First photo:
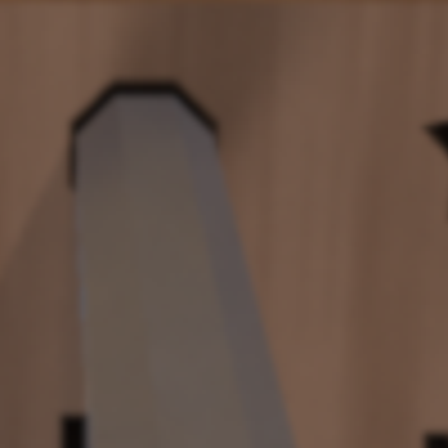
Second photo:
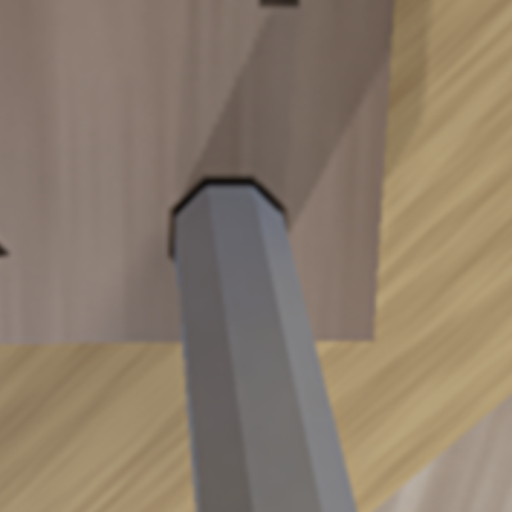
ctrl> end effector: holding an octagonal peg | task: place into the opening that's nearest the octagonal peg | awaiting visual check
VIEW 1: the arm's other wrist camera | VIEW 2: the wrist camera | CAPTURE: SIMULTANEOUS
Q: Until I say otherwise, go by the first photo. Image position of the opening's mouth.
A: [142, 153]
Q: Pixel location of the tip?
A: [143, 160]
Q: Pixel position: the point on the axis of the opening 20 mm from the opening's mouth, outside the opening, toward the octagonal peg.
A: [151, 210]
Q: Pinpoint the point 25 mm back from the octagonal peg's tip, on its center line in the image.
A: [154, 234]
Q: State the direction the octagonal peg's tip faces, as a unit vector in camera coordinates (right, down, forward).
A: [0.01, -0.39, 0.92]
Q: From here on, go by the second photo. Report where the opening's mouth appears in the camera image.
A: [227, 232]
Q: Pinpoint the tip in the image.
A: [228, 235]
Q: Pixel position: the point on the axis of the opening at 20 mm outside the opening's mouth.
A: [236, 287]
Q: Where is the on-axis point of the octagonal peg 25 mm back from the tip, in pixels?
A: [239, 306]
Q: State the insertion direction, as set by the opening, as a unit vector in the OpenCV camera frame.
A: [-0.02, -0.46, 0.89]
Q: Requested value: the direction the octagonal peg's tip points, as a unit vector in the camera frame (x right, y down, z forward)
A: [-0.02, -0.46, 0.89]
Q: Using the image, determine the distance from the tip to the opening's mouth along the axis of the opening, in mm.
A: 1.8
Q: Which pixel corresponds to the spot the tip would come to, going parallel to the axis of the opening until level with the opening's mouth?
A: [227, 230]
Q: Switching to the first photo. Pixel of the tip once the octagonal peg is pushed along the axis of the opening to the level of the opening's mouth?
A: [142, 155]
